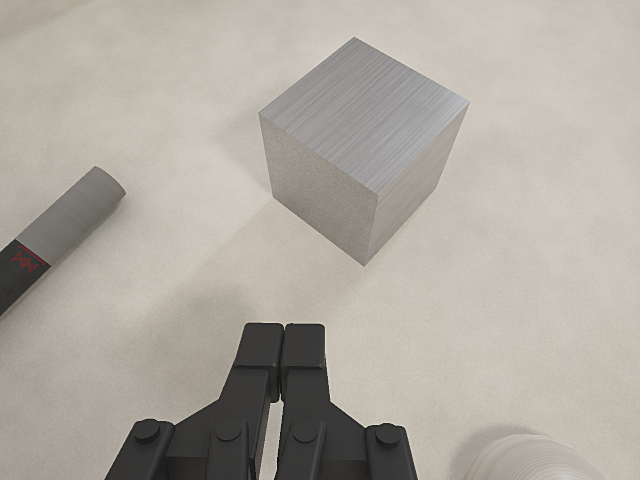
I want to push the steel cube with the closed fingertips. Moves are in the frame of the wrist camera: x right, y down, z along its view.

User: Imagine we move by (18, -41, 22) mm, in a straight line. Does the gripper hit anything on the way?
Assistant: Yes

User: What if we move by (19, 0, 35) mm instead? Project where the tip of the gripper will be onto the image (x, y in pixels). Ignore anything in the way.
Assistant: (348, 317)

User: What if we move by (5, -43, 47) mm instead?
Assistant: (308, 194)

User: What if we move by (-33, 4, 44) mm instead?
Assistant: (204, 323)

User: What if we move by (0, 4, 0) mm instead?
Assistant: (285, 358)

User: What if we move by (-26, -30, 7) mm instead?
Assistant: (194, 226)

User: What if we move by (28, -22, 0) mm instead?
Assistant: (392, 258)
